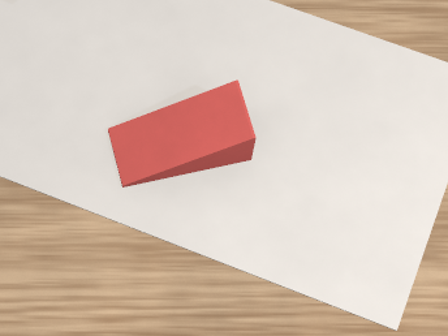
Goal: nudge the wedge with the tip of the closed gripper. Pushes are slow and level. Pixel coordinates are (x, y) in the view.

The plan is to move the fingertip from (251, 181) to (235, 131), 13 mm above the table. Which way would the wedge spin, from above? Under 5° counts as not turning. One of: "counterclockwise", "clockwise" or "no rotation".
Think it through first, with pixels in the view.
In the view, it goes mostly up.
The center of mass is at (198, 133).
The push's line passes right of the center of mass.
Pushing up, right of the center of mass, turns it counterclockwise.
Answer: counterclockwise
